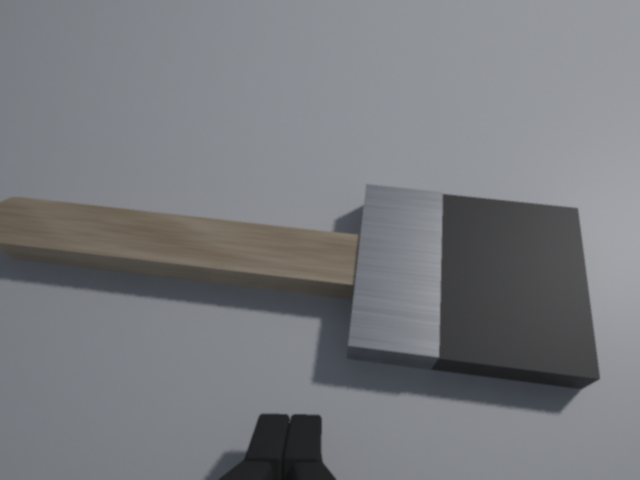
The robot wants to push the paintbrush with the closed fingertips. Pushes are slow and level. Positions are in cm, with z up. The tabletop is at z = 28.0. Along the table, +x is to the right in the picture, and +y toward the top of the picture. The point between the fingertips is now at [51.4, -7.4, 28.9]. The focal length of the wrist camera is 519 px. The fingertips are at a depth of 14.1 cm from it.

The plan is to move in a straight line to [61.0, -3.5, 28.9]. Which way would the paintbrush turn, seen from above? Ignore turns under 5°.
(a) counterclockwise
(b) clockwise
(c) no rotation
a

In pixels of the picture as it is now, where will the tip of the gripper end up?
[605, 303]

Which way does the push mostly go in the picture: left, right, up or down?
right

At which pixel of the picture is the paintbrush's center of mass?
[352, 267]

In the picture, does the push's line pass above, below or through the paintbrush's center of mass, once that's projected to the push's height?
Below it
